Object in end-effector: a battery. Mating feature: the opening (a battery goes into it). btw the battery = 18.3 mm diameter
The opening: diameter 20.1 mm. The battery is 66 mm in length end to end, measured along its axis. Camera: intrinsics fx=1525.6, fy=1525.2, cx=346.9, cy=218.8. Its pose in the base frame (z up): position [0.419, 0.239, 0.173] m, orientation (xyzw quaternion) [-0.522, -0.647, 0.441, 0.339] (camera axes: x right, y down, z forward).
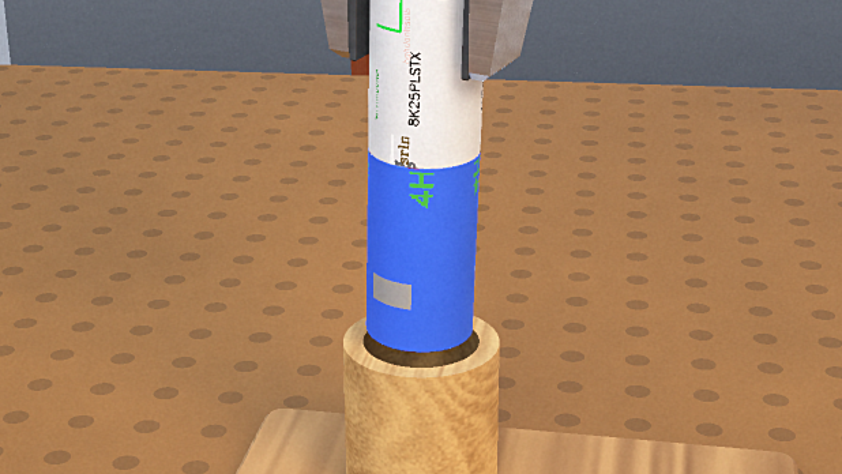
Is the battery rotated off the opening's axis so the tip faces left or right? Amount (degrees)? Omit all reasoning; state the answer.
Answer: 2° left

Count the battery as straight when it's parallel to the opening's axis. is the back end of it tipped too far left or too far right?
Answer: right

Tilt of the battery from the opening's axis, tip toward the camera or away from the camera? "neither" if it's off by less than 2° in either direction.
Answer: neither

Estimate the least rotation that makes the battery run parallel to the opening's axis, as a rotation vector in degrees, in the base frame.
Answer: [2, -1, 0]

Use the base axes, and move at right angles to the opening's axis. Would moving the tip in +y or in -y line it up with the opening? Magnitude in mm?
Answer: 0.4 mm +y

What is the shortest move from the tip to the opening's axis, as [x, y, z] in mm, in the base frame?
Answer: [0.4, 0.4, 0.0]

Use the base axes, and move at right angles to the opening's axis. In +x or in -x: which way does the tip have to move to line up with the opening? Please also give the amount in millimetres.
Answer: 0.4 mm +x

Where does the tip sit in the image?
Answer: (419, 328)

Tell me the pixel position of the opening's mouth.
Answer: (421, 340)

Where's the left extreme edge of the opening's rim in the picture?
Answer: (363, 340)

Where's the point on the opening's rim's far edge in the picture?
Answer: (421, 314)

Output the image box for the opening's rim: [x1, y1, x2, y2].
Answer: [363, 314, 479, 367]

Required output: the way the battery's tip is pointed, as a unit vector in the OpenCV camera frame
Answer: [-0.01, 0.92, 0.40]

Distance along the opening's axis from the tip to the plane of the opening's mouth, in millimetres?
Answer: 2.1 mm

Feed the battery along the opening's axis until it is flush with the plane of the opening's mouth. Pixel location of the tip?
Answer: (419, 339)

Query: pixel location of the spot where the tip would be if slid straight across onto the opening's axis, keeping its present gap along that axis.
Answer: (421, 329)

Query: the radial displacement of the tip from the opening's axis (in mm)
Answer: 0.5
